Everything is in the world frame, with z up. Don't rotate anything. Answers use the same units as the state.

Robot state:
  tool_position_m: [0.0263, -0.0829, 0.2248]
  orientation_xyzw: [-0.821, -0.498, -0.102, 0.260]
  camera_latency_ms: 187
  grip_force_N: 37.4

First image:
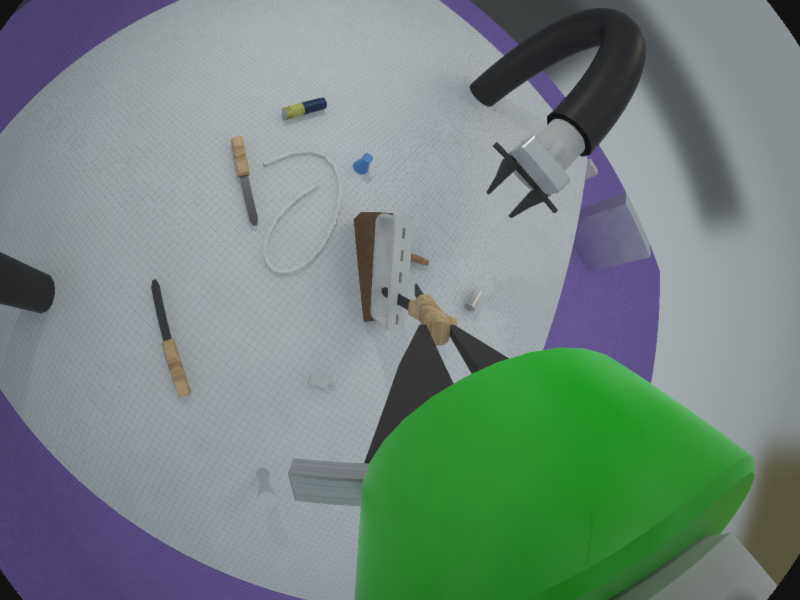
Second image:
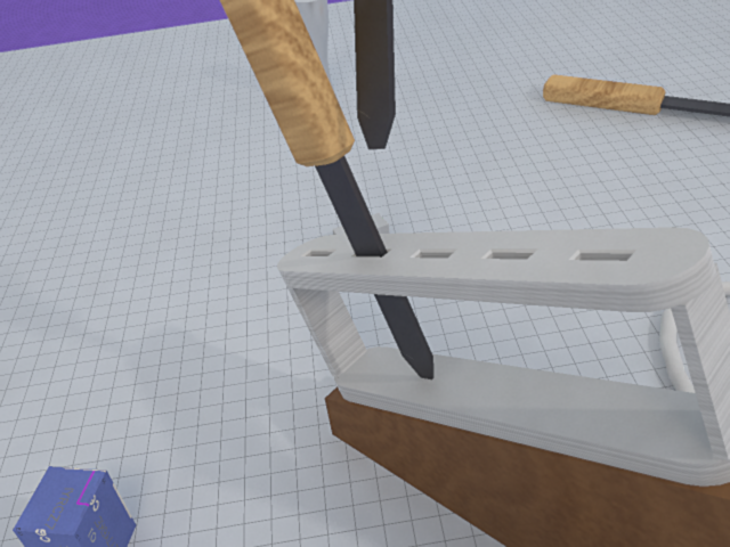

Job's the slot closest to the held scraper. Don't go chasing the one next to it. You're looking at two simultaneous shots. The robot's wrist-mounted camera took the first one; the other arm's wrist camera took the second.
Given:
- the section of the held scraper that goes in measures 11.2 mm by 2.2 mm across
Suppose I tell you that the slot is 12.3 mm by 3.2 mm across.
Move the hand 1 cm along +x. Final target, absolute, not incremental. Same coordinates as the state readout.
[0.0363, -0.0829, 0.2248]
